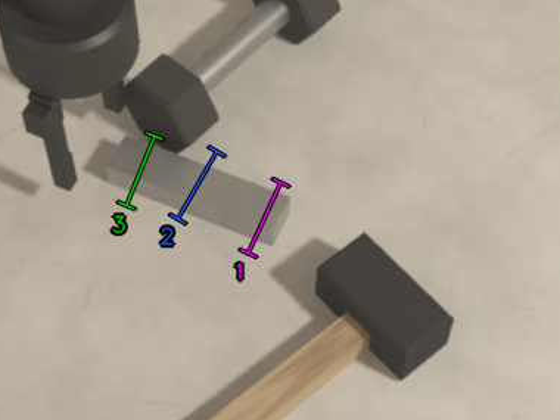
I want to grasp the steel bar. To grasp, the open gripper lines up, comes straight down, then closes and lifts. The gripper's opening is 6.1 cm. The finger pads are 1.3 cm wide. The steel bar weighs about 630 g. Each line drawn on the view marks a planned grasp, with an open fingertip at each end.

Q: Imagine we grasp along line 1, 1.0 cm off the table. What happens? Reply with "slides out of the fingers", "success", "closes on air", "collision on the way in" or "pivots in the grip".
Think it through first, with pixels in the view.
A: Open fingertips: [248, 253] and [280, 182]
Way in: clear.
The fingers overlap it by 1.1 cm from their tips.
Width at the pads: 2.9 cm
Once gripped, the pads press on it head-on.
Weight: about 630 g
Center of mass: [198, 189], 5.1 cm horizontally from the middle of where it's gripped
That's more twist than the pads can resist.
Answer: pivots in the grip
